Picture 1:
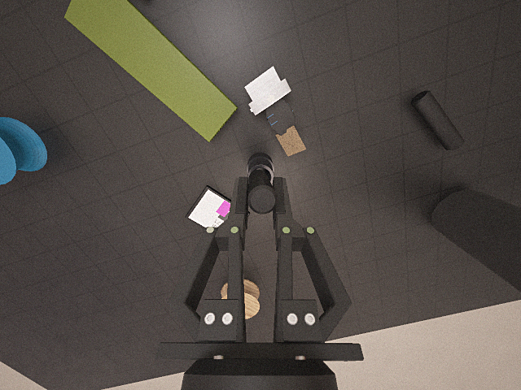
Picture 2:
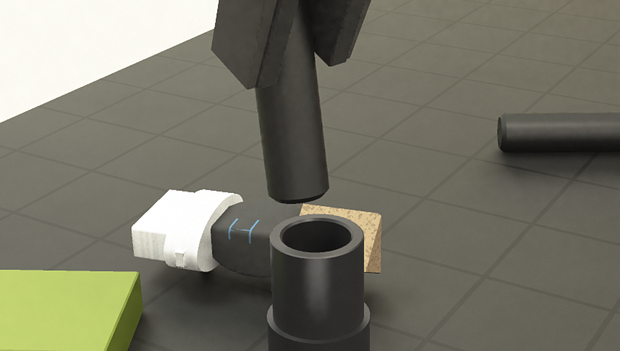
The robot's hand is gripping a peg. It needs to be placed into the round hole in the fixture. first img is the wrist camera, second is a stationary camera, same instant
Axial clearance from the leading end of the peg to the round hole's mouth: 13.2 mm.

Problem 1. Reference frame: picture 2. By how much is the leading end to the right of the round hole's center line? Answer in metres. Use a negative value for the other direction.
-0.005
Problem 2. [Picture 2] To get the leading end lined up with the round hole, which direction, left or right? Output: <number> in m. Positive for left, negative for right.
-0.005
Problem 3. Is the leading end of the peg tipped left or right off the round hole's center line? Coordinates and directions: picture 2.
right
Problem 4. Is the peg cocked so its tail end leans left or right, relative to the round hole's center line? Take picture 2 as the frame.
left
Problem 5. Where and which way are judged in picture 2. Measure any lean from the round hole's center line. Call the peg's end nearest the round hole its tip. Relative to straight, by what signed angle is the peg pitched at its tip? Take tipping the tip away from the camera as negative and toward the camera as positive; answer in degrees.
+9°
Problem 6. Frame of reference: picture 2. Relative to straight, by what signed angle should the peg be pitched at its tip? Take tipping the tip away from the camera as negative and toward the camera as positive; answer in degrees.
-9°
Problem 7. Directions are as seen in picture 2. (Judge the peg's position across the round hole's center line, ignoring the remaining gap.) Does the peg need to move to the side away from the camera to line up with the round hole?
No
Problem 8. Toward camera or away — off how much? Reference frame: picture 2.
1 mm away from the camera.
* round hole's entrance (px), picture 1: [260, 177]
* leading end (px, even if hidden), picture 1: [257, 178]
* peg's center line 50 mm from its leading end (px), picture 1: [260, 188]
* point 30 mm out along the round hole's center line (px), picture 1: [261, 188]
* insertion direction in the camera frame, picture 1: [-0.02, -0.42, 0.91]
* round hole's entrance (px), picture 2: [316, 234]
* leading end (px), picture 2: [299, 196]
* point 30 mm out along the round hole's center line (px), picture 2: [314, 148]
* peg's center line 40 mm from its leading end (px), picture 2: [284, 71]
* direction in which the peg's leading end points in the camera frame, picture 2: [0.11, 0.96, 0.27]
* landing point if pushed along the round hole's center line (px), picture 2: [300, 233]
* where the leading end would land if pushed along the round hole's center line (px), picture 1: [257, 174]
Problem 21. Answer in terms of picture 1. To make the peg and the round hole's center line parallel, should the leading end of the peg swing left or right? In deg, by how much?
right, 2°
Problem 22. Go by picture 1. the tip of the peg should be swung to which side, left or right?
right
